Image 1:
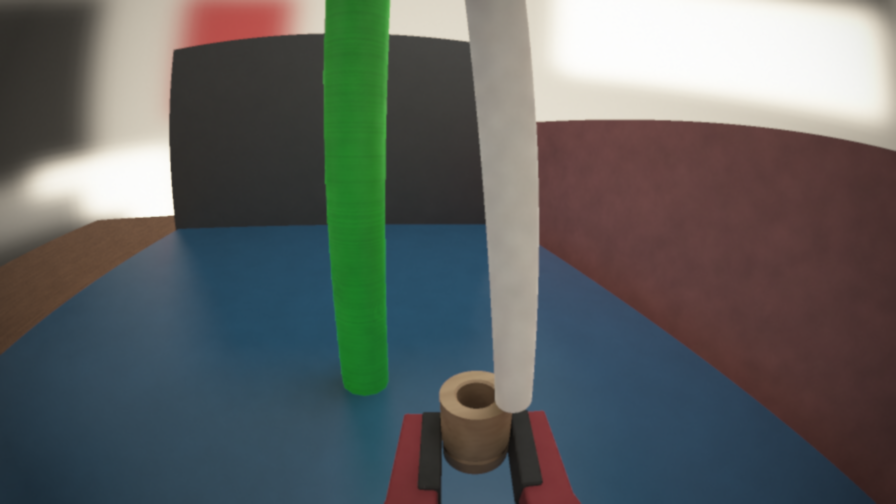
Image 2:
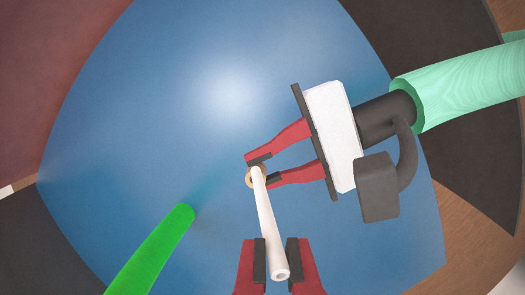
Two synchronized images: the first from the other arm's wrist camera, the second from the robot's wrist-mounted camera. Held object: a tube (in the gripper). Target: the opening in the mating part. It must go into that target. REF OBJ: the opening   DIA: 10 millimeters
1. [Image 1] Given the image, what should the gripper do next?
Swing the tube's rear end 3.3° to the right and 9.1° away from the viewer, pivoting on its tip. Shift the tube 9.0 mm to the left and 2.8 mm away from the viewer. Then guide it straight in.

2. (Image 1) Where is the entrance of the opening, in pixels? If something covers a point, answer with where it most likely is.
[476, 393]

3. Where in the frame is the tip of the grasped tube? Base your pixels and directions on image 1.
[513, 398]

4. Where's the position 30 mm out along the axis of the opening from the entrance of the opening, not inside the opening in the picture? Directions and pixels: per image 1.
[477, 283]

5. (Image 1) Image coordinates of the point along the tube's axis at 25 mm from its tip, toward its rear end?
[514, 317]

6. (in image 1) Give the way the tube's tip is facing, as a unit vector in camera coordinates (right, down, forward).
[0.11, 0.88, 0.46]

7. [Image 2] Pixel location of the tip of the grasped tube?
[255, 170]

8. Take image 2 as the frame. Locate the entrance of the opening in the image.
[255, 179]

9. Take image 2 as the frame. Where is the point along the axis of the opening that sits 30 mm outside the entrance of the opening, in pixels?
[252, 197]

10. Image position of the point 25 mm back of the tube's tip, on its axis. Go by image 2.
[258, 184]

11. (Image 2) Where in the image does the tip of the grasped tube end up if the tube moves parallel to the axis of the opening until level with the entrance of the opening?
[255, 170]

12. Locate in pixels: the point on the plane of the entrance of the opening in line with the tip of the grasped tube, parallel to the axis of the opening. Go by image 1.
[512, 402]
